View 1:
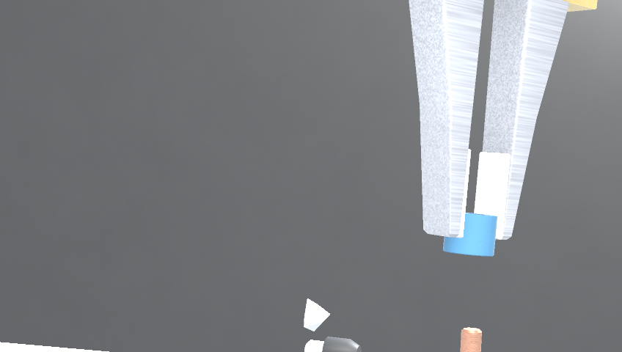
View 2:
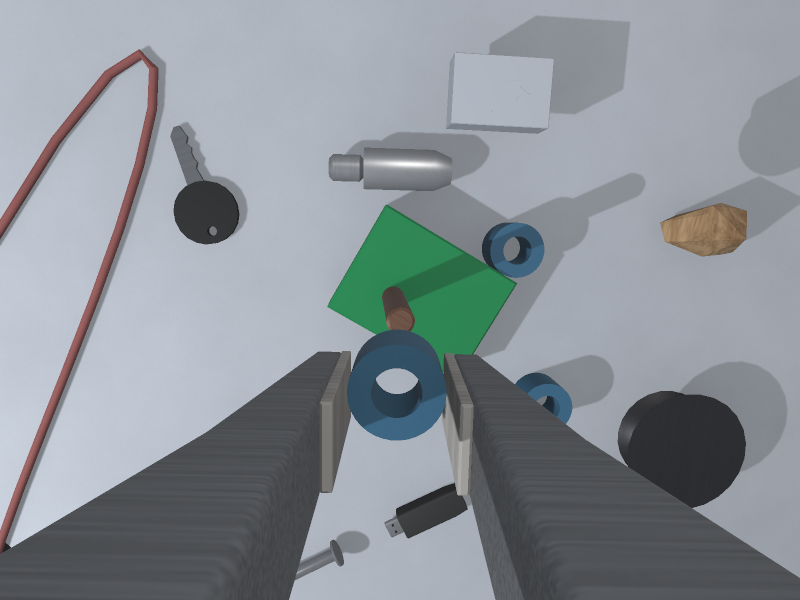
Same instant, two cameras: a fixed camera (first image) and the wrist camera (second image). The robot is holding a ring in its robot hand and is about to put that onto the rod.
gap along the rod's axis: 32.3 mm
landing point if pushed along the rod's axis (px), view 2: (391, 343)
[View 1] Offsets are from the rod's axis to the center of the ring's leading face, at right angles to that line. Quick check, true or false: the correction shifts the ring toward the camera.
True
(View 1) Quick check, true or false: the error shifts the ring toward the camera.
False
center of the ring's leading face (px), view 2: (397, 372)
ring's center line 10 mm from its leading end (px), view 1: (470, 230)
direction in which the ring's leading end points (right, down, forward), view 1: [-0.09, 1.00, 0.01]
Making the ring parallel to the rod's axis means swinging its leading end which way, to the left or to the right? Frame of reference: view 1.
right
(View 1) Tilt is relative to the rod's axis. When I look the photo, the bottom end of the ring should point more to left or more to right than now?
right
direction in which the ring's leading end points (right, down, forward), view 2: [0.00, -0.16, 0.99]
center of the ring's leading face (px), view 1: (468, 253)
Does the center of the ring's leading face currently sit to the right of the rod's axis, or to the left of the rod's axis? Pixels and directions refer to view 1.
left
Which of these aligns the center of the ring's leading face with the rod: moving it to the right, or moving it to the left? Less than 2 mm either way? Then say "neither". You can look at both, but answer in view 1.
right
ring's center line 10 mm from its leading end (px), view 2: (396, 383)
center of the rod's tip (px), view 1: (471, 329)
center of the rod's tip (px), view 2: (400, 321)
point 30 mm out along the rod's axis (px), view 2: (407, 343)
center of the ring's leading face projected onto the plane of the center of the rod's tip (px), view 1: (464, 325)
